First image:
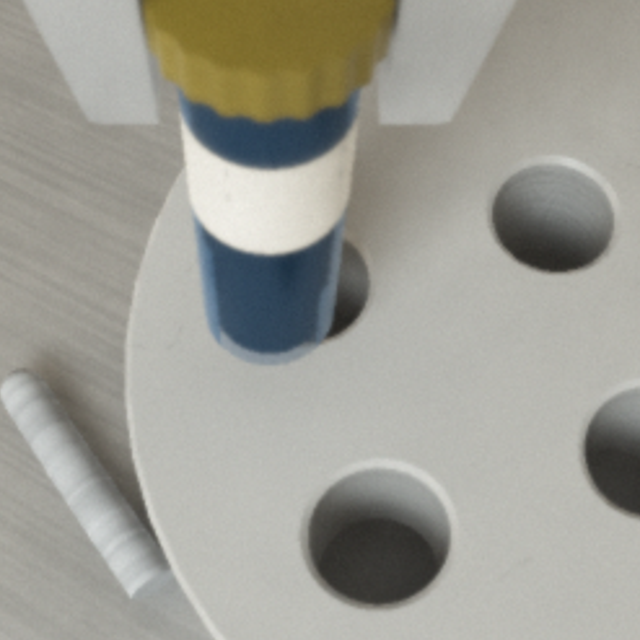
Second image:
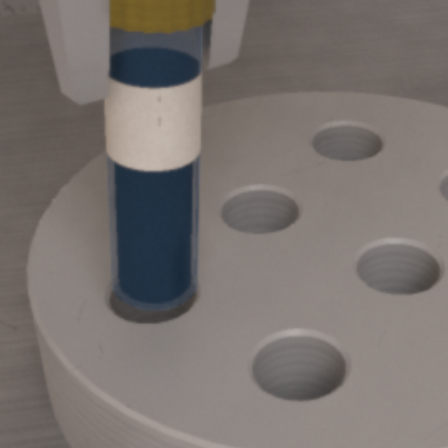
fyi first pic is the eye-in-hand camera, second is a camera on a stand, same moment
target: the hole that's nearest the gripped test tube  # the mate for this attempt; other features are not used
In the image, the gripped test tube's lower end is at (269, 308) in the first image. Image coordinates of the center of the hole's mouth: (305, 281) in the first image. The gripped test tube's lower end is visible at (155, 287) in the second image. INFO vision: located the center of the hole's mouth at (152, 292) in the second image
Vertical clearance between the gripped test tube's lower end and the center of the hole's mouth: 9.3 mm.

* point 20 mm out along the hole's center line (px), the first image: (296, 213)
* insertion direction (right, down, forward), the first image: [0.09, 0.56, 0.82]
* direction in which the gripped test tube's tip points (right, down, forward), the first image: [0.00, 0.56, 0.83]
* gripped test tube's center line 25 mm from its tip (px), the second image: (153, 185)
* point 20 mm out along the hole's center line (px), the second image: (144, 219)
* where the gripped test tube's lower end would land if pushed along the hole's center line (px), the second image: (158, 320)
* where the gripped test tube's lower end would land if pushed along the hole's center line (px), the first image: (274, 335)
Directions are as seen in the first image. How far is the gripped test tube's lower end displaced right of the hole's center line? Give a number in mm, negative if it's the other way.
-6
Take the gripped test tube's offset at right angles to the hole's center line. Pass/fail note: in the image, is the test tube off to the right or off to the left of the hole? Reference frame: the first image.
Off to the left
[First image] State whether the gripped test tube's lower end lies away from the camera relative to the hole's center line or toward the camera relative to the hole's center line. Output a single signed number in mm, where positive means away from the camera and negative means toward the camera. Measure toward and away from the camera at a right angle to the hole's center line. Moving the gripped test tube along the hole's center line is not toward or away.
-8
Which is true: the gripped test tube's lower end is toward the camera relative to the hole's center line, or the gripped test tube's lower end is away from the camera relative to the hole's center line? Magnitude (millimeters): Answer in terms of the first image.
8 mm toward
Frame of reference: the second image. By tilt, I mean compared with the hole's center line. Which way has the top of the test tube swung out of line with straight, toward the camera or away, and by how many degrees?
Away from the camera, 2°
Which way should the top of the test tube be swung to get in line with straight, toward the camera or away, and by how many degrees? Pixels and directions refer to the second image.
Toward the camera, 2°
